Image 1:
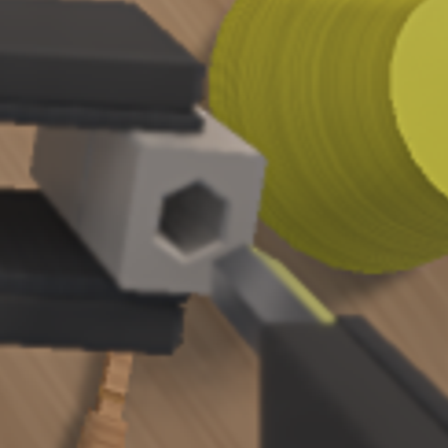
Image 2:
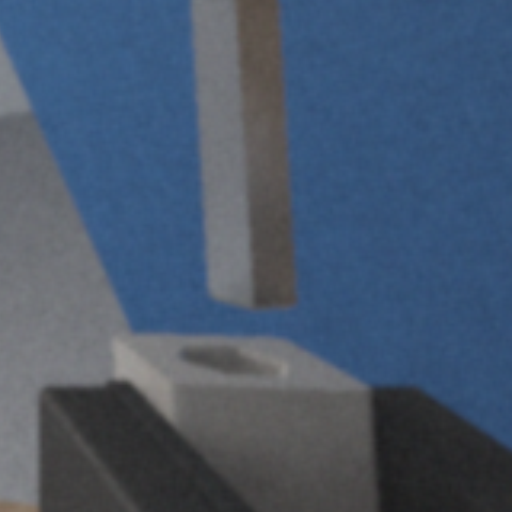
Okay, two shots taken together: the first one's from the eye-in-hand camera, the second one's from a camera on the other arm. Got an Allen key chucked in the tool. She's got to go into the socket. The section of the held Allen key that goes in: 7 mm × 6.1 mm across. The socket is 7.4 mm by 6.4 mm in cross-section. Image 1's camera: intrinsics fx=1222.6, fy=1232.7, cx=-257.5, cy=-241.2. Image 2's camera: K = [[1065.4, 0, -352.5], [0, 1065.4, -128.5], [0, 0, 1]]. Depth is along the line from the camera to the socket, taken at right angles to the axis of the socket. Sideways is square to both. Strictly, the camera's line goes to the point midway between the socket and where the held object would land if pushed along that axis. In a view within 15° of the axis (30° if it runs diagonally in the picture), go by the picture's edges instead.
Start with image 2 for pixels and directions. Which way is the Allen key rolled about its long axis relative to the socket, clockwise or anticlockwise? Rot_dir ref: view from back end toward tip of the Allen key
anticlockwise

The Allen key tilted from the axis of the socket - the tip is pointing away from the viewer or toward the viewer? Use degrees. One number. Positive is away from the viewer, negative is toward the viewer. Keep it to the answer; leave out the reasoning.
+9

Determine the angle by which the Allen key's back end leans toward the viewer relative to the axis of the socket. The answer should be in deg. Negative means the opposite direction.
+9

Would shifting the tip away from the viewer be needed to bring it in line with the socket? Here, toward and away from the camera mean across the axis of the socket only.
no

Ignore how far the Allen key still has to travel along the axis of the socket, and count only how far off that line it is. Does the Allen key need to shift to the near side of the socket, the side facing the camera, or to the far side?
near

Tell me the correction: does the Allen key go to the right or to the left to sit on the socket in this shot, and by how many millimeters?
To the left, 1.6 millimeters

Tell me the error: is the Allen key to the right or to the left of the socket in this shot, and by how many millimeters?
To the right, 1.6 millimeters

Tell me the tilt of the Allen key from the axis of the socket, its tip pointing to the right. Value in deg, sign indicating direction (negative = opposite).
0

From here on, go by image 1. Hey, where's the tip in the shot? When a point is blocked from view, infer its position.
(242, 278)

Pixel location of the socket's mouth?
(192, 221)

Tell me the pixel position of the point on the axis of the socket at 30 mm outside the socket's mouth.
(405, 423)

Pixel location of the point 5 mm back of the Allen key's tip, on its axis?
(266, 304)

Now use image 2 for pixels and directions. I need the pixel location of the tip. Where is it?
(251, 296)

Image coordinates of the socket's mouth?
(232, 359)

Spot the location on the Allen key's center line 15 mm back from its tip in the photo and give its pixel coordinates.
(240, 109)

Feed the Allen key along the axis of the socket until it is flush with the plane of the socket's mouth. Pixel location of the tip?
(255, 348)

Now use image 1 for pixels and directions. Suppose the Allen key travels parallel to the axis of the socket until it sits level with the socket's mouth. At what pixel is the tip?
(220, 257)

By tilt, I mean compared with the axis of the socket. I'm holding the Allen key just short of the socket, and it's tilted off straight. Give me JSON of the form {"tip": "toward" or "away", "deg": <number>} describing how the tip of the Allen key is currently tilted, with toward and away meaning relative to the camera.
{"tip": "away", "deg": 9}

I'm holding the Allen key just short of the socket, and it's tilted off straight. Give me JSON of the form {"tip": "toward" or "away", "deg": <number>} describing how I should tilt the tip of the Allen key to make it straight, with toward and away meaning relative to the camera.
{"tip": "toward", "deg": 9}
